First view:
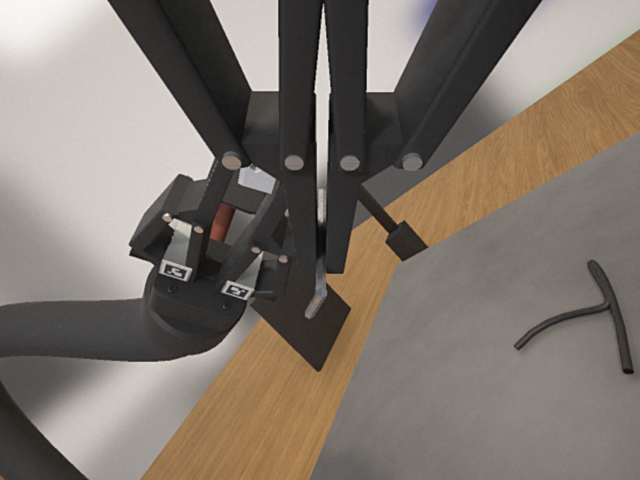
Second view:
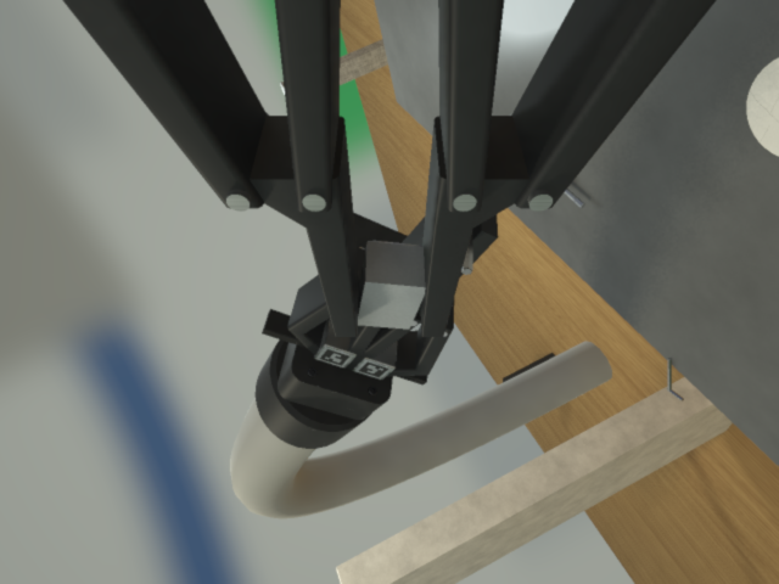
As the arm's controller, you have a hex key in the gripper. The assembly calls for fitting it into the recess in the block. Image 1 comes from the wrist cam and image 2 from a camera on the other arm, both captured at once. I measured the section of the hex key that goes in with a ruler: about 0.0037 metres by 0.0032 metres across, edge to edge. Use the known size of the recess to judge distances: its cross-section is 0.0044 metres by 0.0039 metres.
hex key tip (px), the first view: [321, 191]
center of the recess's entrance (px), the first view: [255, 168]
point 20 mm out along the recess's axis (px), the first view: [243, 208]
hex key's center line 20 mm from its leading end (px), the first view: [321, 230]
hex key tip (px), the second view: [467, 271]
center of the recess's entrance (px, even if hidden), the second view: [380, 266]
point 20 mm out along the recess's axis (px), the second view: [382, 218]
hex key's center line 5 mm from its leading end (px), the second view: [467, 260]
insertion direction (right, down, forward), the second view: [-0.01, 0.86, -0.51]
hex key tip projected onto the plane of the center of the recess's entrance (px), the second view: [467, 274]
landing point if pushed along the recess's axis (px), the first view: [322, 189]
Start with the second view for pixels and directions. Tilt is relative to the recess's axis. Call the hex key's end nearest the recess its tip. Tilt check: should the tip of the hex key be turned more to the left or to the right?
right
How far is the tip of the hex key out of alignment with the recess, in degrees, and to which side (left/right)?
5 degrees, left
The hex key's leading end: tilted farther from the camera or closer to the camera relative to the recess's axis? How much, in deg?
7° closer
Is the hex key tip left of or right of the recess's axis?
right
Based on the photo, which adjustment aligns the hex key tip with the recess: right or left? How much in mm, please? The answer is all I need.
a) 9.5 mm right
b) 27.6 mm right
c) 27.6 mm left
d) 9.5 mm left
c
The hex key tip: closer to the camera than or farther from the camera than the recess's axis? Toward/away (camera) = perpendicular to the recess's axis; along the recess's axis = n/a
farther
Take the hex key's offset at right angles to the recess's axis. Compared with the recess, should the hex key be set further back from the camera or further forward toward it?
Further forward
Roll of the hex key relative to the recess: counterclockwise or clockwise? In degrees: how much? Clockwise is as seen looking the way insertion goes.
Unclear from this view: probably between 13° clockwise and 25° counterclockwise. I'd look again from closer, or from another side.
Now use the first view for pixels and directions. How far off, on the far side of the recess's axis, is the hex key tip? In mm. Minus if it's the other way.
2.5
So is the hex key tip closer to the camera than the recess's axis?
no
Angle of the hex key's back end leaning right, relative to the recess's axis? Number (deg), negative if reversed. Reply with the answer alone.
7
